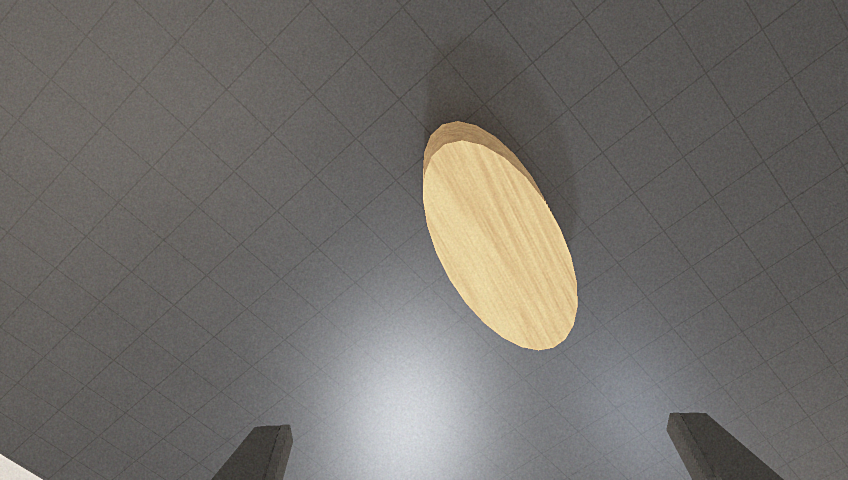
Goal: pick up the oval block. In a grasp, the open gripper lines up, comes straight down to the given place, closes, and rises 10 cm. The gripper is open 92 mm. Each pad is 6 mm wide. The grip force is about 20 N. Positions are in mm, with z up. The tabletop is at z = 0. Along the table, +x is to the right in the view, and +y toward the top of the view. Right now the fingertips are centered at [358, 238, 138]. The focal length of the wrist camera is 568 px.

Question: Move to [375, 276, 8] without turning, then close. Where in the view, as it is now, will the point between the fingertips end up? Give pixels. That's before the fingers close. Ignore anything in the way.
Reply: [496, 133]

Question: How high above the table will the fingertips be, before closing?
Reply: 8 mm

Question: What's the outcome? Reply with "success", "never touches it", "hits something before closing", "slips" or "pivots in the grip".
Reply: slips

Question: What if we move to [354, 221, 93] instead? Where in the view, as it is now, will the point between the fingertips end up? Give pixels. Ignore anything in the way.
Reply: [451, 365]

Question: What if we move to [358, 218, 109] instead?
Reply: [467, 406]

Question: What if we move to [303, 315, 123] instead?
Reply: [226, 97]

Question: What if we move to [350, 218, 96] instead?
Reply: [440, 377]
